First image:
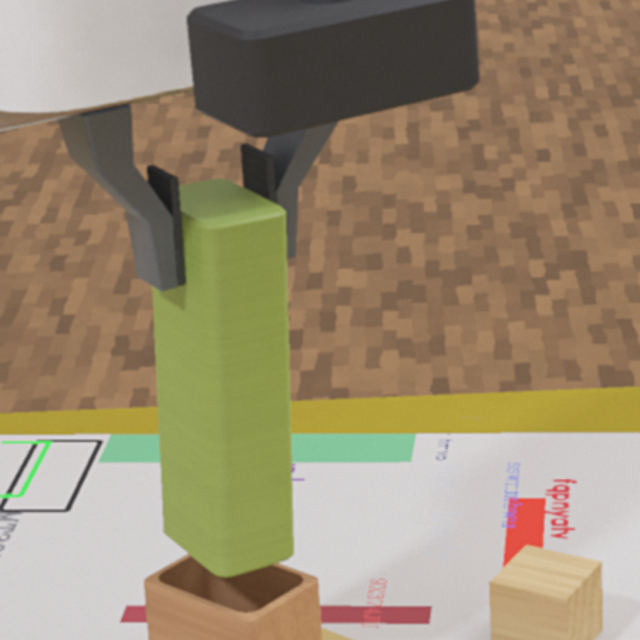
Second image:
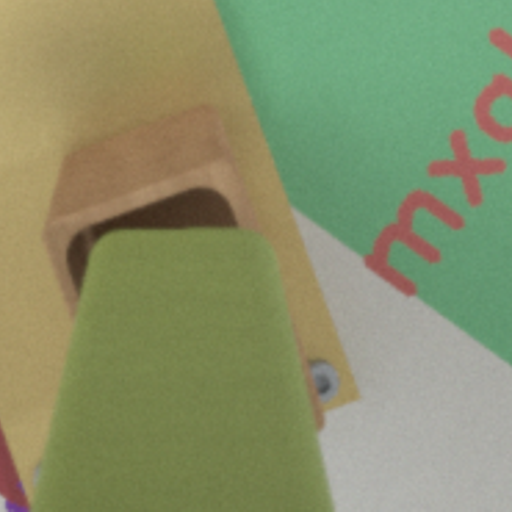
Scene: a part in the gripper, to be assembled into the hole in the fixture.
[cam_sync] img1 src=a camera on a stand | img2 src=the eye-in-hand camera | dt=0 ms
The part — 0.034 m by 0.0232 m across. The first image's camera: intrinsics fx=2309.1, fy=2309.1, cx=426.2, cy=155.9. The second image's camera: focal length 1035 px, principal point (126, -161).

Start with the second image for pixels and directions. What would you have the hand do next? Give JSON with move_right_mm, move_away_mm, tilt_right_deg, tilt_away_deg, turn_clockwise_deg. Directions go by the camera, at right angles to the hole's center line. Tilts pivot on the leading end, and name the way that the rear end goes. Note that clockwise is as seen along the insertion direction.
{"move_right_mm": 0.0, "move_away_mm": -0.1, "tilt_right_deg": 2, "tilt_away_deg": 0, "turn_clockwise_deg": -19}
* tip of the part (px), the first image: (228, 544)
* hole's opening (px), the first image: (230, 578)
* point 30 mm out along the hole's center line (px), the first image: (223, 472)
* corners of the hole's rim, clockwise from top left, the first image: (151, 578), (213, 543), (310, 578), (249, 616)
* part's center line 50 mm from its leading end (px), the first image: (221, 362)
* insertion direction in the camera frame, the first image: [0.04, 0.95, 0.31]
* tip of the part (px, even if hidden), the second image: (186, 365)
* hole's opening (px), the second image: (183, 329)
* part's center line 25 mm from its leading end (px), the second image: (186, 487)
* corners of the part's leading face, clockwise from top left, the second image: (95, 234), (269, 232), (278, 498), (103, 497)
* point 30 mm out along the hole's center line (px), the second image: (193, 458)
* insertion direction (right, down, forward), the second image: [0.02, 0.02, 1.00]
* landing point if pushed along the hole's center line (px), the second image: (183, 329)
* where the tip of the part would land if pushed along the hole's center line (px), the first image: (230, 578)

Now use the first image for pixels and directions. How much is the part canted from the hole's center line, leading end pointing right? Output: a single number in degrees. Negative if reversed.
-2

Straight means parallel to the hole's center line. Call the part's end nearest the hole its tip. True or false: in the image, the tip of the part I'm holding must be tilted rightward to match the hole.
True

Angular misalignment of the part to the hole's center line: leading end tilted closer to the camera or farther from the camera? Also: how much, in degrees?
closer, 1°
